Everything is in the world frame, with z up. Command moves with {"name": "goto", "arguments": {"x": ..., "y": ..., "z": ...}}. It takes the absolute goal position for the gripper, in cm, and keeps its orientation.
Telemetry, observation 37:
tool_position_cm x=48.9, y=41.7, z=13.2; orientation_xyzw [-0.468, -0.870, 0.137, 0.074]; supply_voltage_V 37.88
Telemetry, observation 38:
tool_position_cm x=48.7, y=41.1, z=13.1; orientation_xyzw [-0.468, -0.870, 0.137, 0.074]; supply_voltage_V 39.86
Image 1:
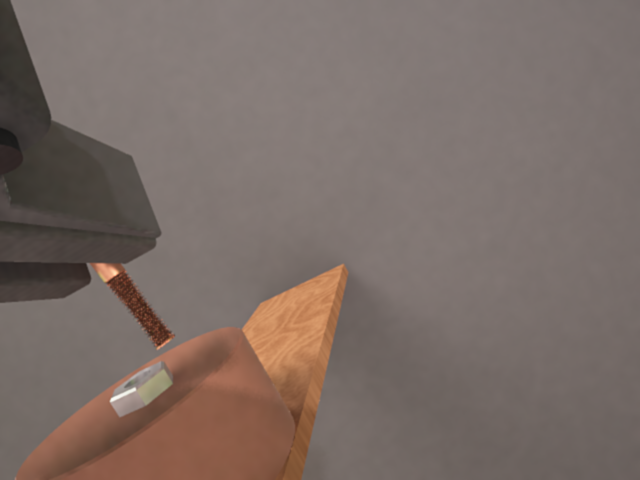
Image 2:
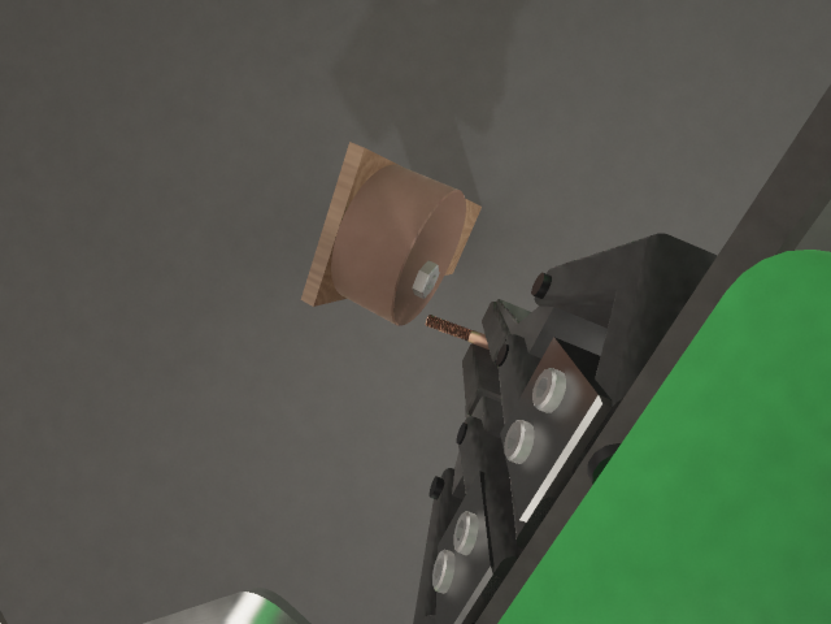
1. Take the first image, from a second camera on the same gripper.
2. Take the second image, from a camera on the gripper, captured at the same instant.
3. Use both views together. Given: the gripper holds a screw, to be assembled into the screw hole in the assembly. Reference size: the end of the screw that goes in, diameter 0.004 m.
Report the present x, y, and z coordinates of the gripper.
x=48.7, y=41.1, z=13.1
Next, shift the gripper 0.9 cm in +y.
{"name": "goto", "arguments": {"x": 48.7, "y": 42.0, "z": 13.1}}
